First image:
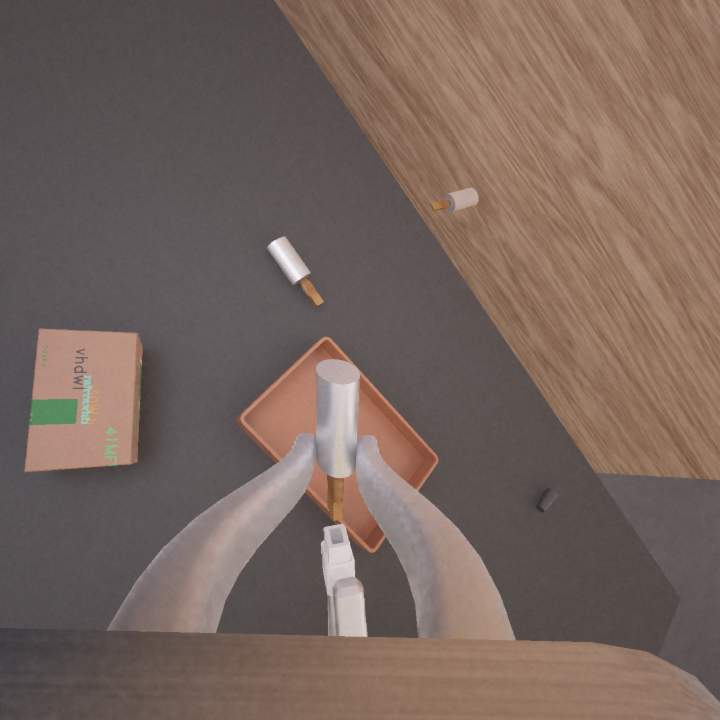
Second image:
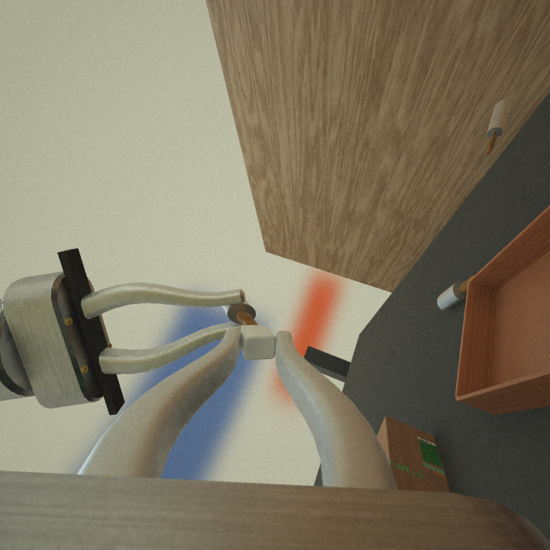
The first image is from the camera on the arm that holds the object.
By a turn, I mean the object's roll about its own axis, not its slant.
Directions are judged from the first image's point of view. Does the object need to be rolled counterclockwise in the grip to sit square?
no

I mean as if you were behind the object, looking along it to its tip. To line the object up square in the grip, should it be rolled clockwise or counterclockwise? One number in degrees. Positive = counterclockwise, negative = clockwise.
-21

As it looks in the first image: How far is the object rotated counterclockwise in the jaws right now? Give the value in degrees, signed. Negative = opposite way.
21

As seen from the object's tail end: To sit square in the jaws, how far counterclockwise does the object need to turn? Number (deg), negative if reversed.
-21
